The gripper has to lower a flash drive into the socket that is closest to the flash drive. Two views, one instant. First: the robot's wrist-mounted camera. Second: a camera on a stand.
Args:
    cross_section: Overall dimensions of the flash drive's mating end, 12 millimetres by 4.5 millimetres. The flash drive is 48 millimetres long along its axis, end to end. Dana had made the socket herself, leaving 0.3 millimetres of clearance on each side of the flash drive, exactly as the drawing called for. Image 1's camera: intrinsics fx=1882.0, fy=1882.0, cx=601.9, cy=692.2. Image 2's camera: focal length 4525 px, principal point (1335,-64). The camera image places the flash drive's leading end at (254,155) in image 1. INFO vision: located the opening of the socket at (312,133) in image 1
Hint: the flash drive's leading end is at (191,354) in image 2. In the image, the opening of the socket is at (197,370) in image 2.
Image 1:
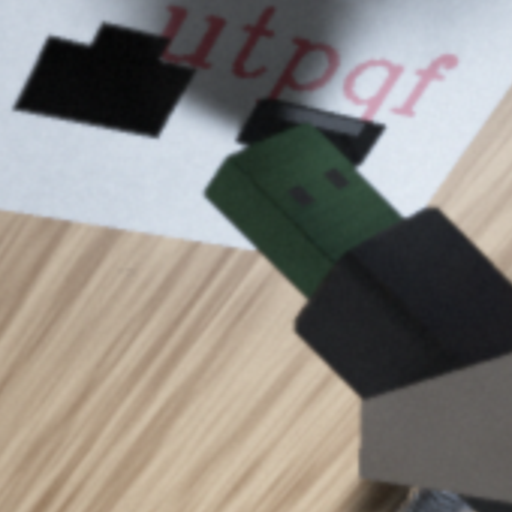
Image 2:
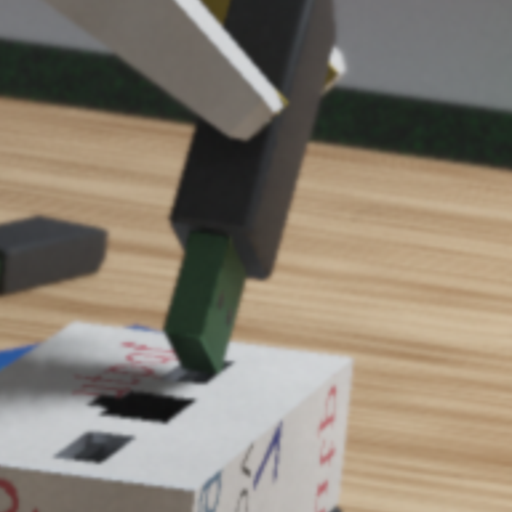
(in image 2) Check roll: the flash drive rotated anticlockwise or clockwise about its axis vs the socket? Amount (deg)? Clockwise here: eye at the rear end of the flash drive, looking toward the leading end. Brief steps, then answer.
Across its leading end, its midline runs from (170,350) to (211,357)
Matched to the socket, that would run from (170,350) to (211,357)
So it's rolled about 0°
Final answer: 0°
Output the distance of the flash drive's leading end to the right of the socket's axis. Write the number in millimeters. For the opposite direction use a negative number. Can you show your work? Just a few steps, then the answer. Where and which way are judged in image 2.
Leading end at (191,354), socket at (197,370)
Gap along the axis ≈ 3.3 mm
Pushed straight in, it lands at (188,383)
Its miss has a component of 8.2 px to the left
Scale that way ≈ 9.46 px/mm
Offset = 8.2 / 9.46 = 0.9 mm
Final answer: -0.9
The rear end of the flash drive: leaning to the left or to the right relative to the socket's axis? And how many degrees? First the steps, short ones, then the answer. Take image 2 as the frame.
Leading end at (191,354)
30 mm back along its center line: (260,103)
If it were straight, that would be at (218,82)
The difference has a component of 44.9 px to the right
At about 9.43 px/mm, that's 44.9 / 9.43 = 4.8 mm
Its rear end leans asin(4.8 / 30) = 9° that way, so its leading end points to the left
Final answer: Right, 9°
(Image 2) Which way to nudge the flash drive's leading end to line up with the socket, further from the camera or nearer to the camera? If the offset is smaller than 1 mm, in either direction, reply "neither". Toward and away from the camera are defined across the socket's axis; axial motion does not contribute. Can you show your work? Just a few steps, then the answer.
Image 2: leading end at (191,354), socket at (197,370)
Image 1: leading end at (254,155), socket at (312,133)
Let g be the gap along the axis, d the offset away from image 2's camera, and s the offset to the right in image 2
s ≈ -0.9 mm
In image 2 it looks 1.7 mm out along the axis: 0.97 g + 0.23 d = 1.7
In image 1 it looks -4.9 mm across the axis (right is positive): 0.84 d - 0.54 s = -4.9
Solving: g = 3.3 mm, d = -6.4 mm
Final answer: Further
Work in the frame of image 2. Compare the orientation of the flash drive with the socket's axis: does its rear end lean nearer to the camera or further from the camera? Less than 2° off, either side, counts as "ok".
Further
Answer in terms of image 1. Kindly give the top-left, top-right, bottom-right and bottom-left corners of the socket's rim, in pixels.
(261,95), (389,124), (359,169), (232,143)
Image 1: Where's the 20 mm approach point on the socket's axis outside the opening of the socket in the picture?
(397,316)
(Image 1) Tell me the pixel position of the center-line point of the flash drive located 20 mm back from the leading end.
(432,334)
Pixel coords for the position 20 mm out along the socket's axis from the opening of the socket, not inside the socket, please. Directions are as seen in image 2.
(215,192)
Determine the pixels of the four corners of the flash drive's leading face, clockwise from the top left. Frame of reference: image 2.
(160,331), (202,337), (221,376), (180,369)
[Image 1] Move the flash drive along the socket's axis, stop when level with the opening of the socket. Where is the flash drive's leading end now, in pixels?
(241,126)
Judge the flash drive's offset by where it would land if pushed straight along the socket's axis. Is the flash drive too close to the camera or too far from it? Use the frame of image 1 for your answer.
Too close
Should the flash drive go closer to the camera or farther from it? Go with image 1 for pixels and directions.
Farther
